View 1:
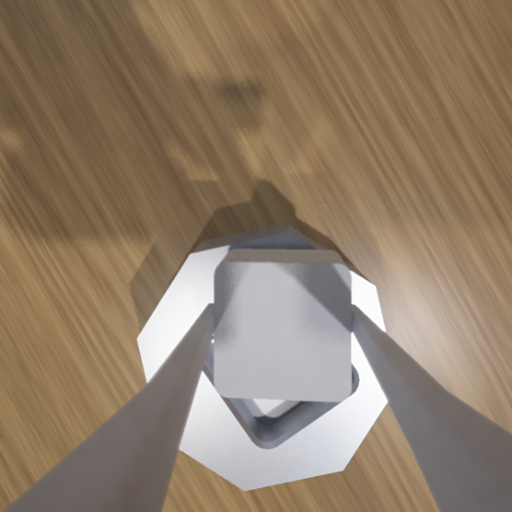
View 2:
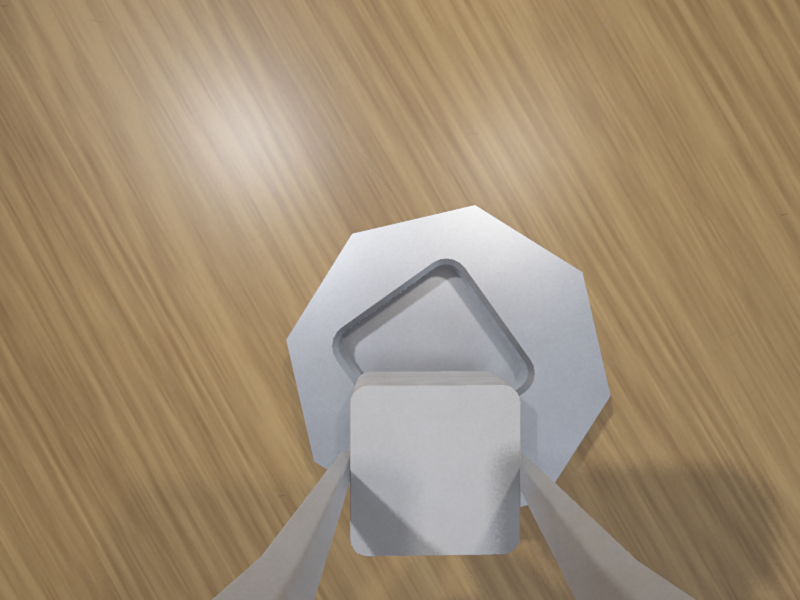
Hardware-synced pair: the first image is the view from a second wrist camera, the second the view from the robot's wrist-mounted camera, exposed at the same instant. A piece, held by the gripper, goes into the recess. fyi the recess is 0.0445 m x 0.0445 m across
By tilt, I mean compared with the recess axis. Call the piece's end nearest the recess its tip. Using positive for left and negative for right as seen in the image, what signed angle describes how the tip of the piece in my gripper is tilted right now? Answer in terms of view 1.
-3°
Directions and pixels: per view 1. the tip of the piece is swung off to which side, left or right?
right
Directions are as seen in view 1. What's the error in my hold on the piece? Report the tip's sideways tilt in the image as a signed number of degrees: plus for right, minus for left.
3°
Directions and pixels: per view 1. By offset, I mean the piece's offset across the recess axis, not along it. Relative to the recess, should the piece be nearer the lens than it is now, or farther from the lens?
Farther
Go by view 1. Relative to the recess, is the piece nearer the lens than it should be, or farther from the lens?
Nearer
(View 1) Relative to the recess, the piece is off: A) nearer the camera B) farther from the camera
A
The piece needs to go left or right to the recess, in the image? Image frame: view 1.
Left
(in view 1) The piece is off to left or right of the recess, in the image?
Right
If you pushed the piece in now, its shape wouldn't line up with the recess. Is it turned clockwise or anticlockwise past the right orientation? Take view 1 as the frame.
It's turned clockwise past it.
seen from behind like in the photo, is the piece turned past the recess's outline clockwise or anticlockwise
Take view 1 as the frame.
clockwise
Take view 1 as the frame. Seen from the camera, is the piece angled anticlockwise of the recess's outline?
No
